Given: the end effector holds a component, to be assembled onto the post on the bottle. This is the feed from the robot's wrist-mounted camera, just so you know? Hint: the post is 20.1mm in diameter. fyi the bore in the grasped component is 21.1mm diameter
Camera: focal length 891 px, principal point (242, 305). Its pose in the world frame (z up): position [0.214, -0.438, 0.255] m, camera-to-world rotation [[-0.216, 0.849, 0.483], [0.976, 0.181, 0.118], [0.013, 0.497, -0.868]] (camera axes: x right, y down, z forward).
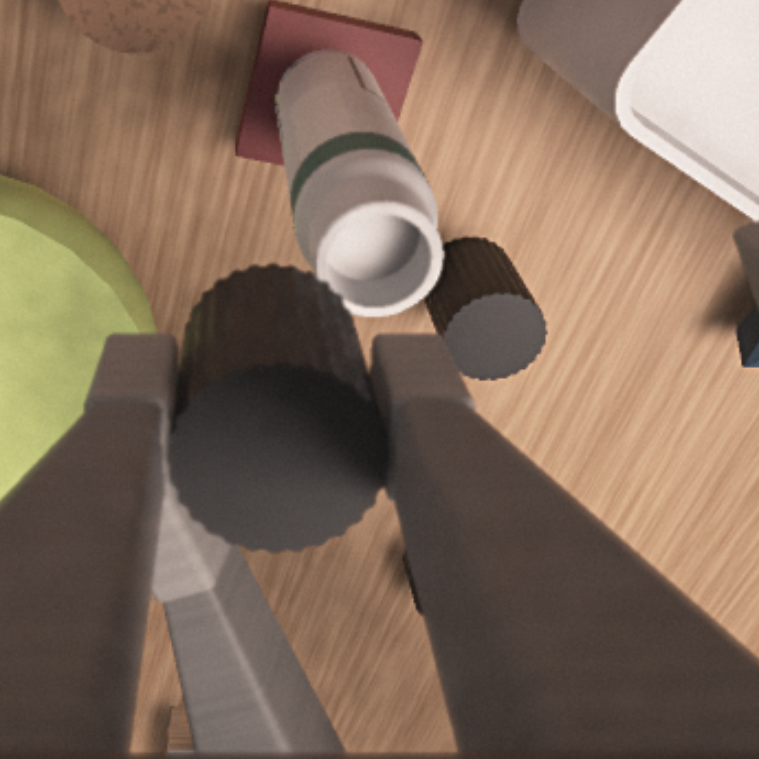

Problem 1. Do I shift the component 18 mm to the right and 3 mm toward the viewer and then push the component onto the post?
Not yet. Tilt the component's tail end 7° away from the viewer, pivoting on its leading end. Then make that move, and slide it straight on.
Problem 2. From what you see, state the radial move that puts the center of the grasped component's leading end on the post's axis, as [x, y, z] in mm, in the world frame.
[-10.8, 15.3, 0.0]
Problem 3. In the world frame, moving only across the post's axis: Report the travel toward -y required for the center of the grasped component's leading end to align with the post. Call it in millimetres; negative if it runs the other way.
-15
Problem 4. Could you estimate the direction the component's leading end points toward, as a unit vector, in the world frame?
[0.12, 0.04, -0.99]
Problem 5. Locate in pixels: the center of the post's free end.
(378, 262)
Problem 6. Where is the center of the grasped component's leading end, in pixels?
(270, 344)
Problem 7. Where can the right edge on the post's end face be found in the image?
(440, 250)
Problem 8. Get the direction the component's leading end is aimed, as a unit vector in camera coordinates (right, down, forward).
[0.00, -0.38, 0.92]
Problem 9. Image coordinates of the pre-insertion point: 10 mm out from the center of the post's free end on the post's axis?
(388, 293)
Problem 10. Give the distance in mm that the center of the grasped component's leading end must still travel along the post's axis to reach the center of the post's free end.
12 mm
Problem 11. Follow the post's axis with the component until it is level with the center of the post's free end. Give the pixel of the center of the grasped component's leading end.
(267, 303)
